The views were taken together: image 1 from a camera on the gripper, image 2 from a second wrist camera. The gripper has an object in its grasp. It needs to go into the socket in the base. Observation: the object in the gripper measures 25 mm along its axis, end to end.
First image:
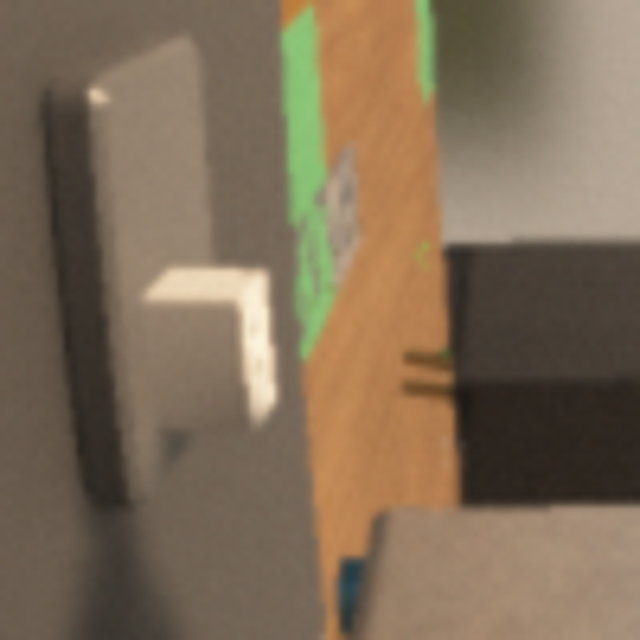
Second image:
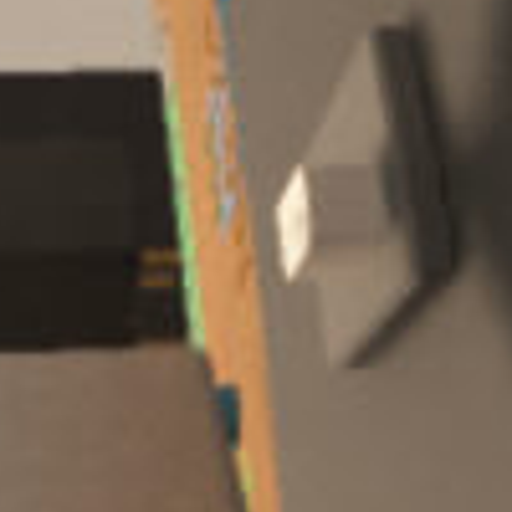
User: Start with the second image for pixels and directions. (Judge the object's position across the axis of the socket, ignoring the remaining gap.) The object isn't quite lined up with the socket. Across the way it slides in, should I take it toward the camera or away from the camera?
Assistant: away
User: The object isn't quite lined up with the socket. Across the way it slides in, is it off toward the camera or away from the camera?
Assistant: toward
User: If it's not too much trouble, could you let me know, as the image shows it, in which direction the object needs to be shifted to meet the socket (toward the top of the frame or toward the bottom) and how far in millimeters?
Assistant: Toward the top of the frame, 4.1 mm
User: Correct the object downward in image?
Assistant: No
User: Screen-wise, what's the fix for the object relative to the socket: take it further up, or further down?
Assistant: Take it further up on the screen.
